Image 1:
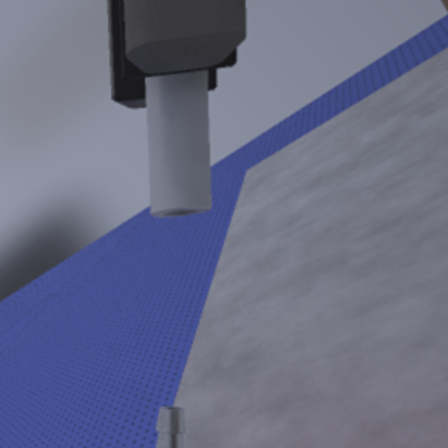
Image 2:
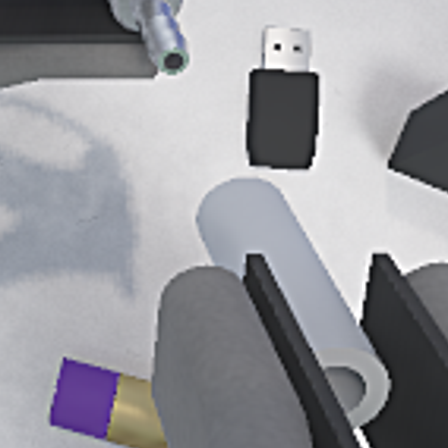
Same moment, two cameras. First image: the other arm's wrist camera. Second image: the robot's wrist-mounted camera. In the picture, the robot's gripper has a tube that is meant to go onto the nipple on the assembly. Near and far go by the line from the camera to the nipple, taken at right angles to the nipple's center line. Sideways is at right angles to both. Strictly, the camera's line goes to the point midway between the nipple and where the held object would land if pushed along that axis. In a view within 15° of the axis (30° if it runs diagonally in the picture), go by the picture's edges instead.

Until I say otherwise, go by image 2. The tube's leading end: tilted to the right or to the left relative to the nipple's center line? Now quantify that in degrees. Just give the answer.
Left, 2.2°
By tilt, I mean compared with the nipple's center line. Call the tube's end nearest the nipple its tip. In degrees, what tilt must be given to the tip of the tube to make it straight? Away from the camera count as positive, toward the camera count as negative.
-3.6°
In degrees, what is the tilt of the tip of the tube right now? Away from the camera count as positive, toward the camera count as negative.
+3.6°
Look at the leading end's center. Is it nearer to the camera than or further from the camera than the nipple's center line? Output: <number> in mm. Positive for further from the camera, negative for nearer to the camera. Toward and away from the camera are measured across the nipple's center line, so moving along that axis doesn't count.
0.1
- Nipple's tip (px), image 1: (172, 408)
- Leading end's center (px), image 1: (180, 213)
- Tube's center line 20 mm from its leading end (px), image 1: (176, 87)
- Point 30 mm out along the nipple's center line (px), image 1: (179, 228)
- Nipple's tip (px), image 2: (173, 61)
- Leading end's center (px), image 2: (240, 213)
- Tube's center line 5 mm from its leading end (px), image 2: (254, 240)
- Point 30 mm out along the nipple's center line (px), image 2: (232, 199)
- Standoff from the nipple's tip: 32.6 mm
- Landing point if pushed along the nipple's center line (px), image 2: (174, 61)
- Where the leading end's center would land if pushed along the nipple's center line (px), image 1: (172, 408)
